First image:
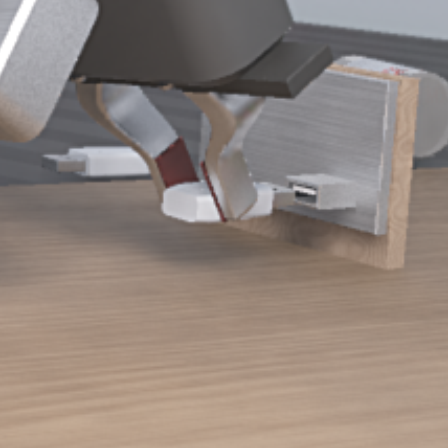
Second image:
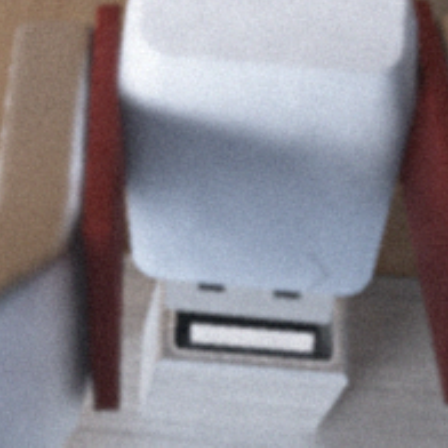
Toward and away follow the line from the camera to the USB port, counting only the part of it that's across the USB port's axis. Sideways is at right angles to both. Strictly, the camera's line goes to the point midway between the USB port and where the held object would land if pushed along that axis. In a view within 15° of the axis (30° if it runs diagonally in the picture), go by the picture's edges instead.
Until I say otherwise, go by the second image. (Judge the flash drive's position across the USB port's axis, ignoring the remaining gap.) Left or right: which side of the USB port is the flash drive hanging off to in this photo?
left
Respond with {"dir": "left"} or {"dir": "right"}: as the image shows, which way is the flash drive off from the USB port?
{"dir": "left"}
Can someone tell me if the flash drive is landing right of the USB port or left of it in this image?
It's landing left of it.
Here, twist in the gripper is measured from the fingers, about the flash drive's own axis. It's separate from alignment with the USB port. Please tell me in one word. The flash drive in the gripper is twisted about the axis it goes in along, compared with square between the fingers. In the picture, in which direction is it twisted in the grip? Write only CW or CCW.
CW
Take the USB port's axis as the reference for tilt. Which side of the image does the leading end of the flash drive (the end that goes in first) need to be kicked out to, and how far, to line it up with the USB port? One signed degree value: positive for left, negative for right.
6°
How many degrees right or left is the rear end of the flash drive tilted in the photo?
6° left.
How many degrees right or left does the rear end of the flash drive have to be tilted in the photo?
6° right.
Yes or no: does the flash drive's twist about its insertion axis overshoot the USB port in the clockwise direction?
Yes
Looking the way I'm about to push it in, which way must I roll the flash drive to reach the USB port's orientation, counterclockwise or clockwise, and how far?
Counterclockwise, 3°.
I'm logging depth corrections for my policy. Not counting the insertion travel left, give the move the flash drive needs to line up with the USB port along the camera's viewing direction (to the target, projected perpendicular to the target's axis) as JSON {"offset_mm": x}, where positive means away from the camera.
{"offset_mm": 1.4}
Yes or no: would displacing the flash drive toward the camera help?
No
